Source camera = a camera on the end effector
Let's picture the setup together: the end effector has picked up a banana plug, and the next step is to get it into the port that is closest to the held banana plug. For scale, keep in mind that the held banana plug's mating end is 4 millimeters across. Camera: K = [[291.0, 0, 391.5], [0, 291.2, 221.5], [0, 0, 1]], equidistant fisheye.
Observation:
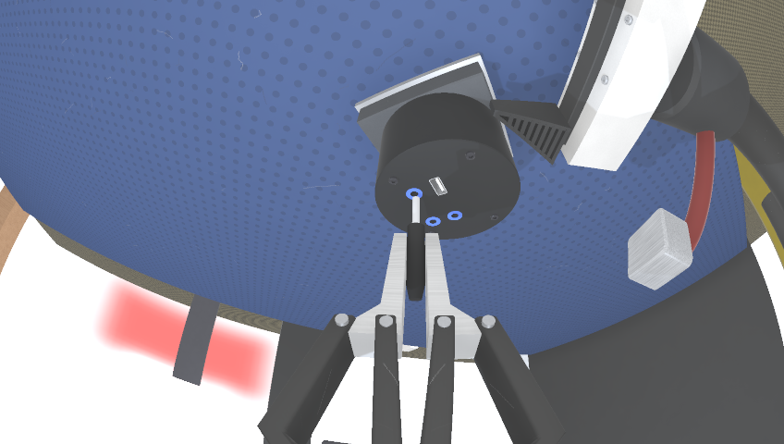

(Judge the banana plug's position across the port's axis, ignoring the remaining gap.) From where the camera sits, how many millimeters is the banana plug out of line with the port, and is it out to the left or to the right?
0.9 mm, to the right

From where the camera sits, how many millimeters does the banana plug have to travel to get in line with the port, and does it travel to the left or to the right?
0.9 mm, to the left

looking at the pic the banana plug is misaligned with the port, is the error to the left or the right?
to the right

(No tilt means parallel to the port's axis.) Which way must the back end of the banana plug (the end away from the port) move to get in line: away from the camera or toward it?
Toward it

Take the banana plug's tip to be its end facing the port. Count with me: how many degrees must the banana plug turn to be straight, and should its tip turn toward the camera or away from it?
8 degrees, away from the camera.
